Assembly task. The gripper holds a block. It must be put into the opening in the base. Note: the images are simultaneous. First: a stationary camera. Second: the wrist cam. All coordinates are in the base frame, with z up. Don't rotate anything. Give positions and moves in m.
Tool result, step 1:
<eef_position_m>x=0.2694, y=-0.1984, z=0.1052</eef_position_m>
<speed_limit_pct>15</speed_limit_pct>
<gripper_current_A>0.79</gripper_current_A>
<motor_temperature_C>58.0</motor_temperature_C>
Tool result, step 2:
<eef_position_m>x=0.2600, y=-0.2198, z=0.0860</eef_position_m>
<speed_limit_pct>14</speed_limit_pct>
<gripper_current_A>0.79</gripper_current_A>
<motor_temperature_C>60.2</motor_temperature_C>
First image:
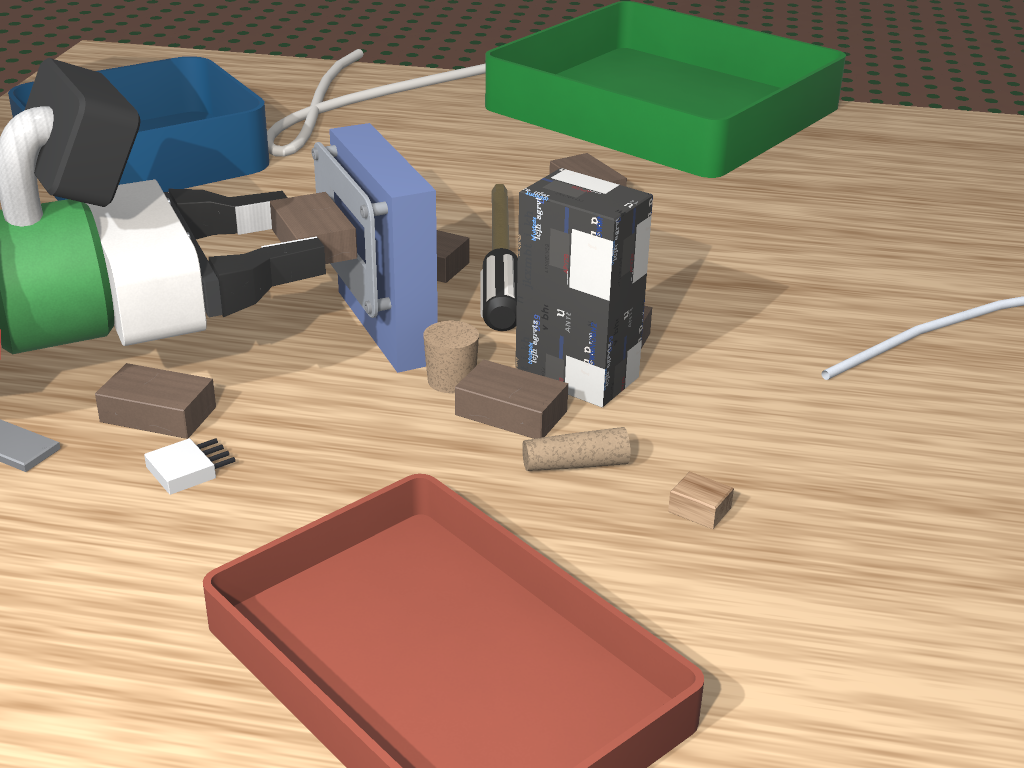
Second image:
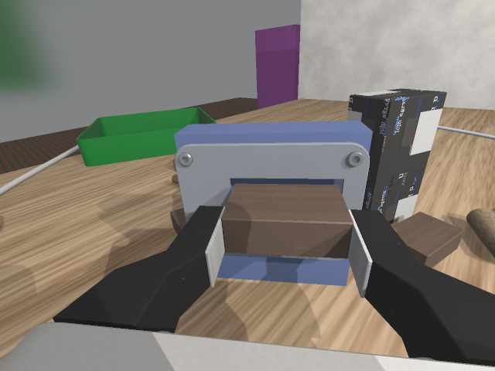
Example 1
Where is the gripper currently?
x=0.2600, y=-0.2198, z=0.0860

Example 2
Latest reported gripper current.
0.79 A
